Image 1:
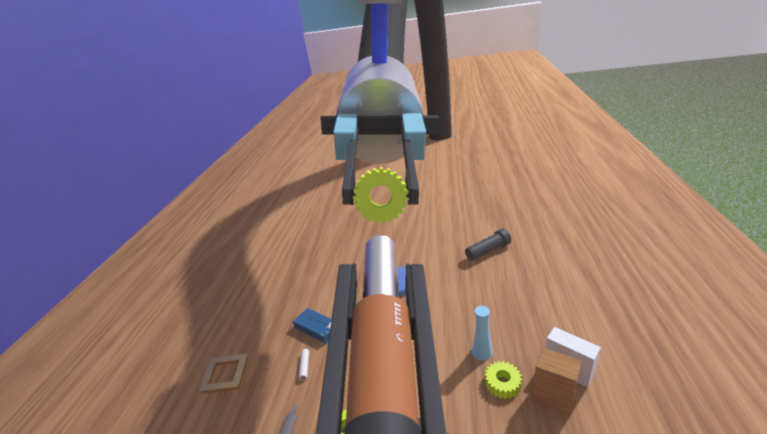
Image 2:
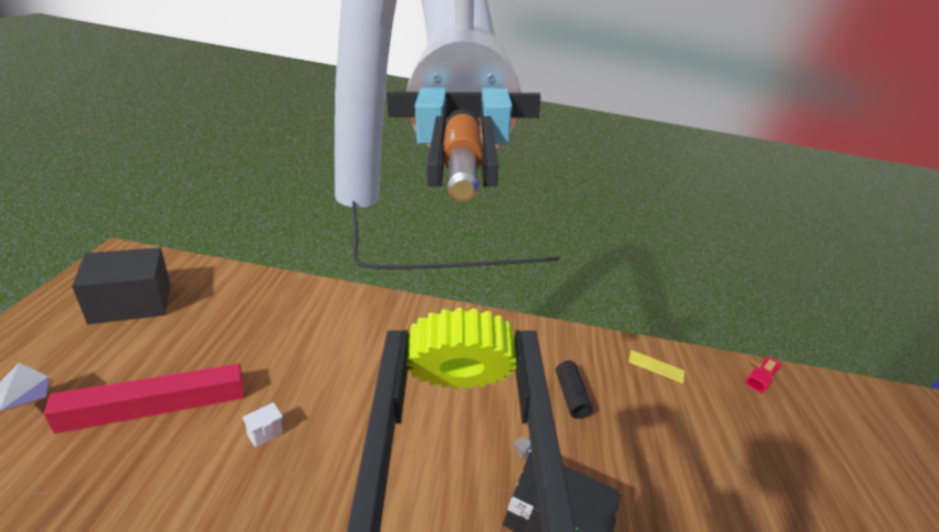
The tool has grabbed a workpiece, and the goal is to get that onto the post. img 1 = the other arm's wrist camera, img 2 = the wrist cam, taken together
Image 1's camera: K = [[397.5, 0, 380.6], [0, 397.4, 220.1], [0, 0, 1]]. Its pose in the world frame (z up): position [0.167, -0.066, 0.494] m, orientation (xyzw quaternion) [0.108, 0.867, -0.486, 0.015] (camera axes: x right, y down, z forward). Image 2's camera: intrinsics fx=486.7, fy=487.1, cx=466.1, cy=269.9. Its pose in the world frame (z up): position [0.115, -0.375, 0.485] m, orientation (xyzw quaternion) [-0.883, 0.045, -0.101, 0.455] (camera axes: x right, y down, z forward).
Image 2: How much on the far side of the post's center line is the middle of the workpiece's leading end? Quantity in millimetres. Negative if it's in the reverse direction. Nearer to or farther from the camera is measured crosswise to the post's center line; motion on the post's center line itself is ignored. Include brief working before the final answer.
Image 2: leading end at (461, 335), post at (463, 189)
Image 1: leading end at (380, 196), post at (380, 245)
Let g be the gap along the axis, d the offset away from image 2's camera, and s the offset to the right in image 2
s ≈ -0.7 mm
In image 2 it looks 44.2 mm out along the axis: 0.4 g + 0.92 d = 44.2
In image 1 it looks 28.0 mm out along the axis: 0.61 g - 0.79 d + 0.01 s = 28.0
Solving: g = 69.2 mm, d = 18.0 mm
So: 18.0

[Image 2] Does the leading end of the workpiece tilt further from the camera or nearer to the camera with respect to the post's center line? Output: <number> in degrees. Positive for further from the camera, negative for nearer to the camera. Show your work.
Leading end at (461, 335)
10 mm back along its center line: (461, 365)
If it were straight, that would be at (461, 358)
The difference has a component of 9.2 px further from the camera
At about 2.52 px/mm, that's 9.2 / 2.52 = 3.7 mm
Its tail end leans asin(3.7 / 10) = 22° that way, so its leading end points nearer to the camera
So: -22

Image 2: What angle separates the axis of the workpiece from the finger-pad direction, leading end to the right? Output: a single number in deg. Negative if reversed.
-1

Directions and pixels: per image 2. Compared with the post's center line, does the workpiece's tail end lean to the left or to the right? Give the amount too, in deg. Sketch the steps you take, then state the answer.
Leading end at (461, 335)
10 mm back along its center line: (461, 365)
If it were straight, that would be at (461, 358)
The difference has a component of 0.3 px to the right
At about 3.42 px/mm, that's 0.3 / 3.42 = 0.1 mm
Its tail end leans asin(0.1 / 10) = 1° that way, so its leading end points to the left
So: 1° right

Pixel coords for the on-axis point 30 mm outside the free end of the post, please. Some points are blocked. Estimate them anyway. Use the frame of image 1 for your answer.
(380, 206)

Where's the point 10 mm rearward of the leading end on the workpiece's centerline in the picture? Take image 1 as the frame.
(380, 194)

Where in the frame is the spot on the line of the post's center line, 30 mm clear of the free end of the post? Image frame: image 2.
(463, 223)

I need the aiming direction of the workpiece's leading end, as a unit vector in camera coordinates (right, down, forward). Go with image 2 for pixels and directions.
[-0.02, -0.81, 0.58]

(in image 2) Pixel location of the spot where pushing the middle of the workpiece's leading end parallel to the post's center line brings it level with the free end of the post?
(461, 228)

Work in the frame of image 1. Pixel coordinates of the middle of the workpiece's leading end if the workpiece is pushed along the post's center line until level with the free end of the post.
(381, 278)

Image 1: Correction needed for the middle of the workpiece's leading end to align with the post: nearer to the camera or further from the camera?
nearer

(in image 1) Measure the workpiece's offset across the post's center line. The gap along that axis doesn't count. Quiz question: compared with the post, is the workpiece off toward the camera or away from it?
Away from it

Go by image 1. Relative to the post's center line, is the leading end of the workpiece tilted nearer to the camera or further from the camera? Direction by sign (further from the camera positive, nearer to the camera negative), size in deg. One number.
-21

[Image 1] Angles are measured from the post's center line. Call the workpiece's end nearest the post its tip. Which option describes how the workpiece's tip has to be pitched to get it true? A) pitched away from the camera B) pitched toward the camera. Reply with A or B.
A
